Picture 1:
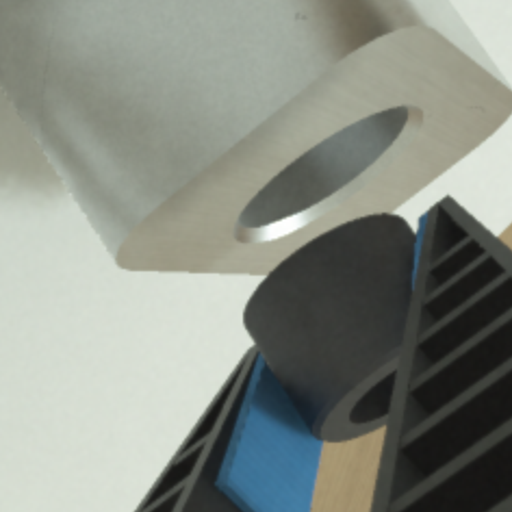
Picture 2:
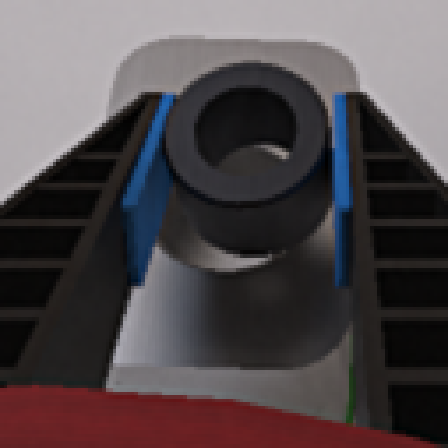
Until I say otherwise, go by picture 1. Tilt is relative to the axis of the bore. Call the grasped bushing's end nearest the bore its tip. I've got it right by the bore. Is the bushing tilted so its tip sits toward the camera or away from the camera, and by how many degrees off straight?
Tip away from the camera, 10°
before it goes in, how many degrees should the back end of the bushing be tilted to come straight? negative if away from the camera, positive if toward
-10°
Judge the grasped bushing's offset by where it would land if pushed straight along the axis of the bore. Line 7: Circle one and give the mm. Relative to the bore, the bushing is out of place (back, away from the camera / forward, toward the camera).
Forward, toward the camera, 4.6 mm
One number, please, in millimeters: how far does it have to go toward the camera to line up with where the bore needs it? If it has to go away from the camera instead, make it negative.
-4.6 mm
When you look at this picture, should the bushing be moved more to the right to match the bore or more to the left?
right
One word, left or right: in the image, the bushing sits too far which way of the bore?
left
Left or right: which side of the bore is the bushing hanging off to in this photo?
left
